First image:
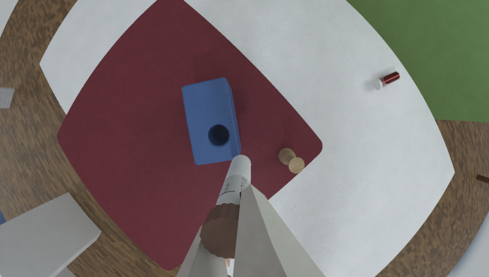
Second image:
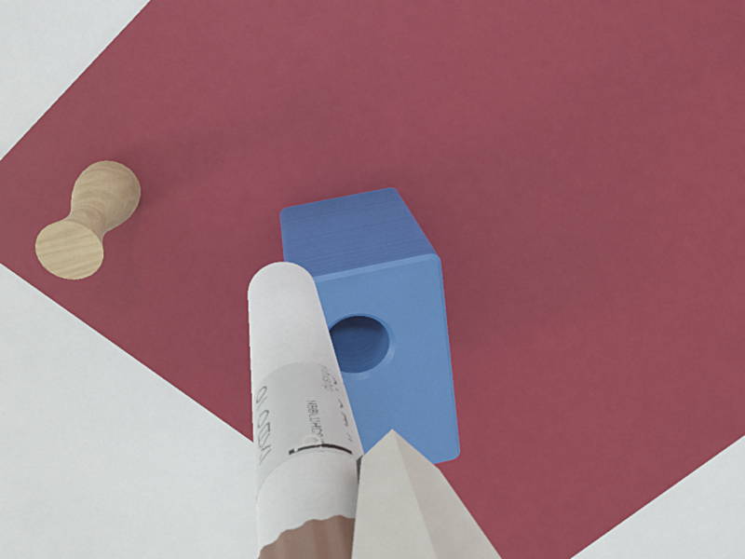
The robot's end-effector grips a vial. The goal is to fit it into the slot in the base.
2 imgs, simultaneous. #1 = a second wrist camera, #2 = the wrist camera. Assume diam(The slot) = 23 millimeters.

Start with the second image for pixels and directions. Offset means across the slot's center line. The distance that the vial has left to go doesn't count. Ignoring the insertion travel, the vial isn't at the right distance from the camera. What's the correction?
Move it farther from the camera.
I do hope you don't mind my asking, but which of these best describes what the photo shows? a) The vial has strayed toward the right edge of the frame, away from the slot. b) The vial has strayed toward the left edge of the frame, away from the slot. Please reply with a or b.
b
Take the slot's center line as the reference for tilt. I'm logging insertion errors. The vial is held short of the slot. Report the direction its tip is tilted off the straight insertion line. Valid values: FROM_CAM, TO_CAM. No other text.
FROM_CAM
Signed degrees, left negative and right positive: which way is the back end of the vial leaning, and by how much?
+2°
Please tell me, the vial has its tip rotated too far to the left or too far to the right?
Too far to the left.
